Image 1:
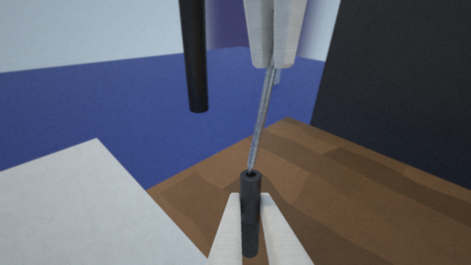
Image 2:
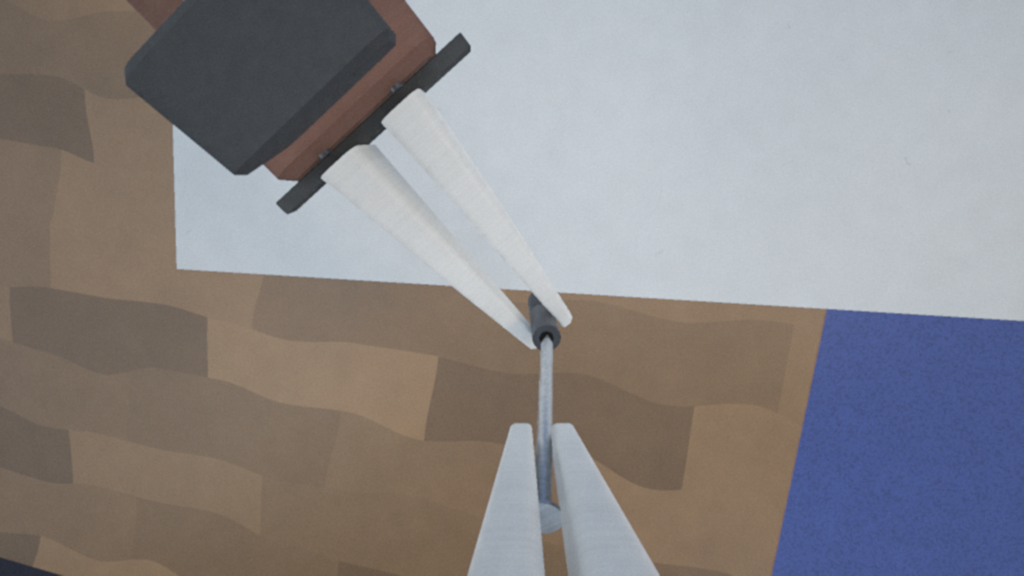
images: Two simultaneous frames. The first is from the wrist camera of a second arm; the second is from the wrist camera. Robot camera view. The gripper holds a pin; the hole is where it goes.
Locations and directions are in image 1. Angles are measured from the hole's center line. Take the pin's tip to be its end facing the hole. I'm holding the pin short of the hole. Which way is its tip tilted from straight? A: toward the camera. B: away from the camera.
A

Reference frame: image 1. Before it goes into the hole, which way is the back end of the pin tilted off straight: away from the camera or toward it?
The back end is tilted 6° away from the camera.

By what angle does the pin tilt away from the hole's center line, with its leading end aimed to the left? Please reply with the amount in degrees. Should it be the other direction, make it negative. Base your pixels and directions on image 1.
10

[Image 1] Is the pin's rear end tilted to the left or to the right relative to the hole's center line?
Right

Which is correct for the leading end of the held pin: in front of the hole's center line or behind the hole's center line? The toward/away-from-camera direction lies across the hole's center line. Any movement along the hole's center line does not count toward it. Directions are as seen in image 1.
In front

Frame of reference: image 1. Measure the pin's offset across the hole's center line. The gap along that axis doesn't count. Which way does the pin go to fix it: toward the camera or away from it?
Away from the camera, 0.9 mm.
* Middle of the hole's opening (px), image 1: [250, 174]
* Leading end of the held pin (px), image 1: [249, 173]
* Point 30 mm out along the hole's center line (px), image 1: [252, 120]
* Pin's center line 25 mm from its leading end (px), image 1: [258, 128]
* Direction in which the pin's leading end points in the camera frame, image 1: [-0.18, 0.96, 0.22]
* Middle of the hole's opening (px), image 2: [546, 338]
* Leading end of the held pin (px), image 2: [547, 335]
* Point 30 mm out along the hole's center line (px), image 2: [553, 371]
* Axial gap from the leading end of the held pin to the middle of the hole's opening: 0.7 mm
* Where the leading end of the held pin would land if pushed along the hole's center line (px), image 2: [547, 335]
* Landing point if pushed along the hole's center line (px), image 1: [249, 175]
